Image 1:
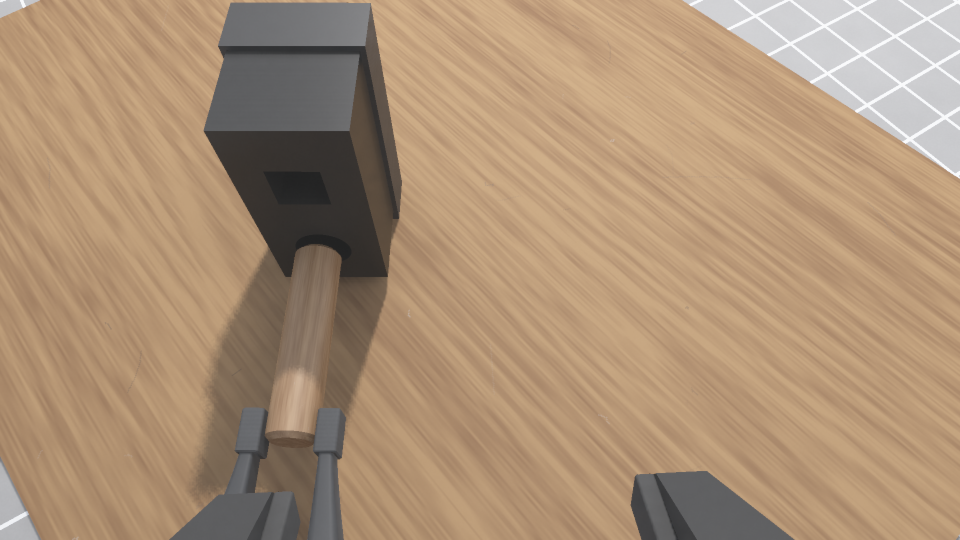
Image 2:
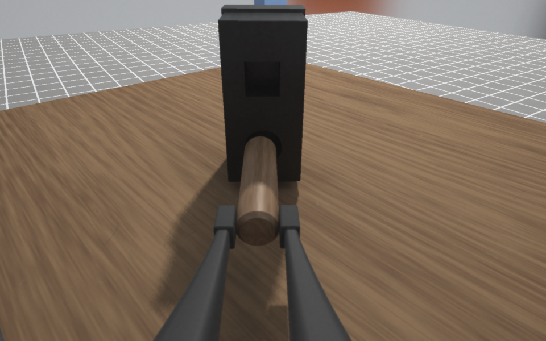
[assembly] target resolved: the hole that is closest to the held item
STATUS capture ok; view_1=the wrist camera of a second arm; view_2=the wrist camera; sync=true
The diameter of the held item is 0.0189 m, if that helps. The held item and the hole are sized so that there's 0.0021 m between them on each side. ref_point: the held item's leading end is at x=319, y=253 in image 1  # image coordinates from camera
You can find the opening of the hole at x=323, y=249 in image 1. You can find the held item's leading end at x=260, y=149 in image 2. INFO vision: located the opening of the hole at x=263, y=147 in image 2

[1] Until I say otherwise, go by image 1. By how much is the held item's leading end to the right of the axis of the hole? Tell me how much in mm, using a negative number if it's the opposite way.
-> -1.6
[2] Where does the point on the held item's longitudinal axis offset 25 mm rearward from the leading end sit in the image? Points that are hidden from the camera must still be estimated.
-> x=311, y=307
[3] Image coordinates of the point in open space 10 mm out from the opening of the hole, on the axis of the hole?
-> x=320, y=270
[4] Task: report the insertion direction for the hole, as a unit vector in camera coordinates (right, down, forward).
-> [0.00, -0.87, 0.49]
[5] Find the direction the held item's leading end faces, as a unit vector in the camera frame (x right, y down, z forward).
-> [0.00, -0.87, 0.49]
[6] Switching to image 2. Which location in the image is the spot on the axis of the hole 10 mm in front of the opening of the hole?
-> x=262, y=155
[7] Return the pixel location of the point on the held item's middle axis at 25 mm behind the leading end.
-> x=259, y=169
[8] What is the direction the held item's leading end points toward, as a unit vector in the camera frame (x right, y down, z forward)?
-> [-0.02, -0.49, 0.87]
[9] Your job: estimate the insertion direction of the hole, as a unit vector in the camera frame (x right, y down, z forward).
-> [-0.02, -0.49, 0.87]
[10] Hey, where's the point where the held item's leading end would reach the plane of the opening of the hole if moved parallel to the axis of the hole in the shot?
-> x=260, y=147
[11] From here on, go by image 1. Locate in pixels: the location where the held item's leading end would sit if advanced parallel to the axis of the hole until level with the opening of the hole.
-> x=319, y=249
